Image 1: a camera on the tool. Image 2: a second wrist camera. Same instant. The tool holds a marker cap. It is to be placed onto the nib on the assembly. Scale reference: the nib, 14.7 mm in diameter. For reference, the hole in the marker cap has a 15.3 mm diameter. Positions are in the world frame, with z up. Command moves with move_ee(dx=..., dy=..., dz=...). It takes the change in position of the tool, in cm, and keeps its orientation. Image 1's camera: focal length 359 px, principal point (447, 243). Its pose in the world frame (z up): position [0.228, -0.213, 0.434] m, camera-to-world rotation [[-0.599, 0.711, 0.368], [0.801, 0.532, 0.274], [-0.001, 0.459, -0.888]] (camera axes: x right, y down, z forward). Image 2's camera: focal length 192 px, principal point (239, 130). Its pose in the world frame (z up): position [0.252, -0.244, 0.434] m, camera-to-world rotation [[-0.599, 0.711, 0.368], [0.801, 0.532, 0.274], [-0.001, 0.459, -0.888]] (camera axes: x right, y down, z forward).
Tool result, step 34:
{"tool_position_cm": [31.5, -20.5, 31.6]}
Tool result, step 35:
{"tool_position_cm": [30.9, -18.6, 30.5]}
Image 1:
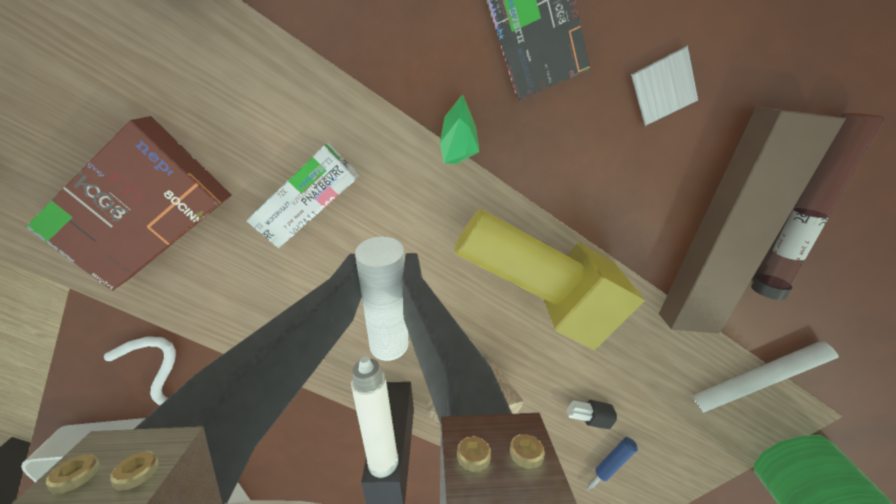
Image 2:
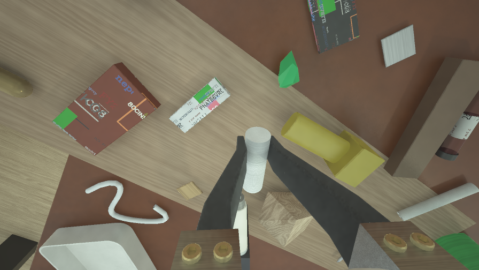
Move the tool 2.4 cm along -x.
move_ee(dx=-2.4, dy=0.0, dz=0.0)

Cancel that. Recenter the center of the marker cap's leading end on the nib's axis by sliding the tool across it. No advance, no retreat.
move_ee(dx=0.9, dy=-1.1, dz=-0.2)
